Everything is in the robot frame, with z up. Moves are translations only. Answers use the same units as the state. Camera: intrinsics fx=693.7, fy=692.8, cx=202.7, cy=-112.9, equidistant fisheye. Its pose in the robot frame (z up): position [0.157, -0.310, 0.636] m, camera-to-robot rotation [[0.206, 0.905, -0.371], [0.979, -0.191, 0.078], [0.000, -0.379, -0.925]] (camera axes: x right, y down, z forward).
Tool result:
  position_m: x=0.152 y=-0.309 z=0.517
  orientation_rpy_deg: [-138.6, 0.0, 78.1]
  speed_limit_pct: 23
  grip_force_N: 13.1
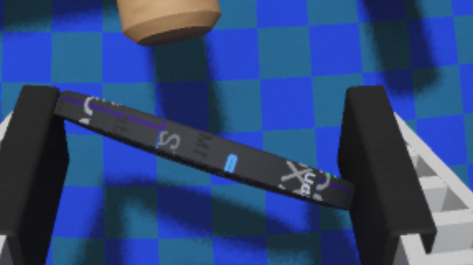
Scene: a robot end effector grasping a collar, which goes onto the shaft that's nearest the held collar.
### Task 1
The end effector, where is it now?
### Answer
x=0.152 y=-0.309 z=0.517
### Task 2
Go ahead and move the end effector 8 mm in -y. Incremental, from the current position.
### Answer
x=0.000 y=-0.008 z=0.000
